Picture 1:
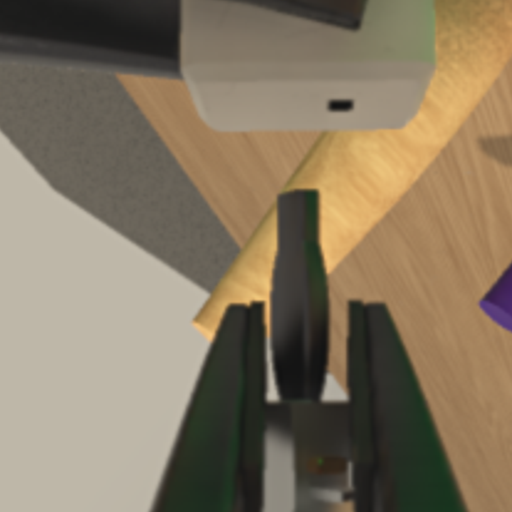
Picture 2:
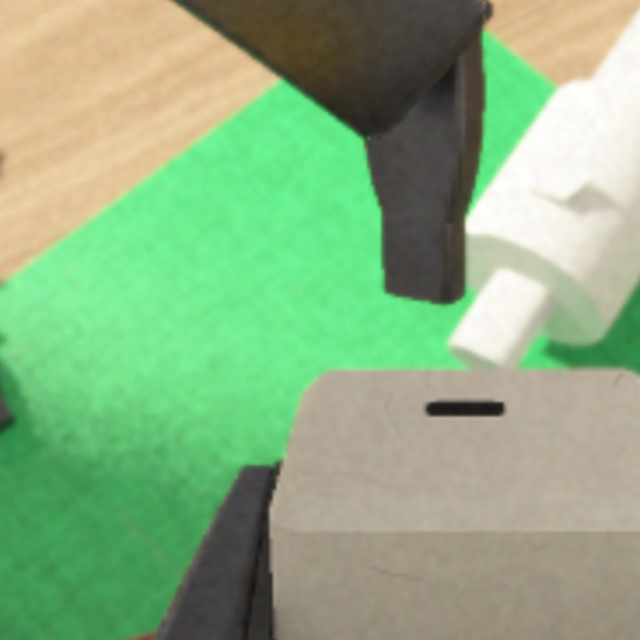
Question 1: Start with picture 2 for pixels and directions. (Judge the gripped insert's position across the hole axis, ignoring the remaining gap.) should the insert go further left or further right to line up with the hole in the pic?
further right
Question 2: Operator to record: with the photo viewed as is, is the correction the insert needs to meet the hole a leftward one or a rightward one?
Rightward
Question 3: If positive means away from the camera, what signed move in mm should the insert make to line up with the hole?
+5.5 mm
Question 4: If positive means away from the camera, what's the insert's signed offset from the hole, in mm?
-5.5 mm
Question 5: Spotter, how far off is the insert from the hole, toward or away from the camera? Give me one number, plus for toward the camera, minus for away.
+5.5 mm
